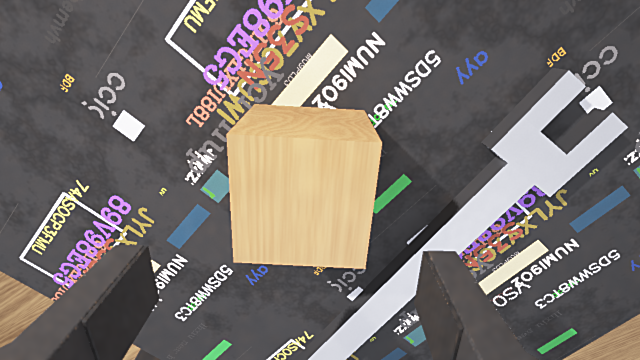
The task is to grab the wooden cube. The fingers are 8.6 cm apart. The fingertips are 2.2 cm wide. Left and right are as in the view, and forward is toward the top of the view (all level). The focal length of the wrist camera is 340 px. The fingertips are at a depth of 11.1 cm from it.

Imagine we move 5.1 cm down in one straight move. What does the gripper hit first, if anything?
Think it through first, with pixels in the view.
Path of the gripper's tip: [286, 275] to [297, 203]
Height above the table: 8.6 cm to 3.5 cm
Nothing is in the way.
Answer: Nothing

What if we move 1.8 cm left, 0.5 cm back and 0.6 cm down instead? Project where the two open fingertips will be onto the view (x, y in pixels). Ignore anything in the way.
[114, 273] and [361, 278]

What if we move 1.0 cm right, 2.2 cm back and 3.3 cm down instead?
[221, 264] and [417, 268]

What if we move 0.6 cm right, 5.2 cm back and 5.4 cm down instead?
[229, 286] and [391, 289]

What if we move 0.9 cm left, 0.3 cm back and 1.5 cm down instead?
[149, 254] and [382, 258]

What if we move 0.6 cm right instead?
[173, 273] and [436, 277]

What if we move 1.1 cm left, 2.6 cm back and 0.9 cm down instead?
[148, 312] and [374, 316]

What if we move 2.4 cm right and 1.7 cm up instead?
[212, 312] and [518, 317]
